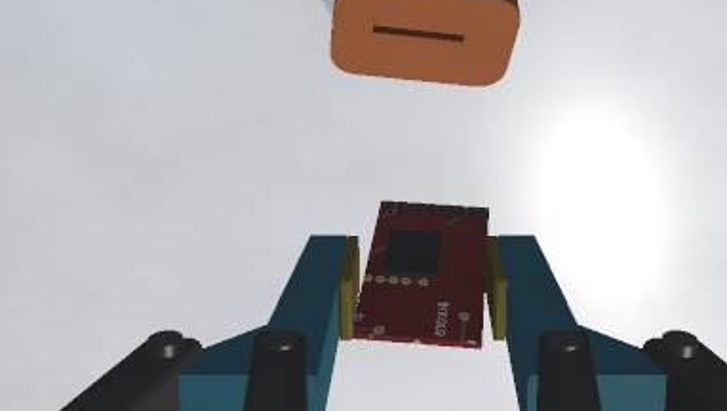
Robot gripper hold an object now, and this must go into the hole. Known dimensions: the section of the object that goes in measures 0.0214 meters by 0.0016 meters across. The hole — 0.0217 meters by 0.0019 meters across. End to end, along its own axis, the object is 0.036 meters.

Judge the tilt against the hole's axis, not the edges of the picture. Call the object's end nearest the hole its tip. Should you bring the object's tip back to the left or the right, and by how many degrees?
The left, 6°
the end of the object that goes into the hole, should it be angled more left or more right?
left
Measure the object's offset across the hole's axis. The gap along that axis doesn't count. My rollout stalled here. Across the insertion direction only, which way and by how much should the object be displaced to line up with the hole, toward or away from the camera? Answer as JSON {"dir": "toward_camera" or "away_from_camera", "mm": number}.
{"dir": "toward_camera", "mm": 3.6}
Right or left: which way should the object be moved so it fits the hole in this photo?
left
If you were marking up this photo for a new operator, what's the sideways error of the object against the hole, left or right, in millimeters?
Right, 2.2 mm
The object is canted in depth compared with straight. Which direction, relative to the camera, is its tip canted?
Away from the camera
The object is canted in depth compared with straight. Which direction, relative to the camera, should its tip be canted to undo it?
Toward the camera
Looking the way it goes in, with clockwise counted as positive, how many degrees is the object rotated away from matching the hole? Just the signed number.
-9
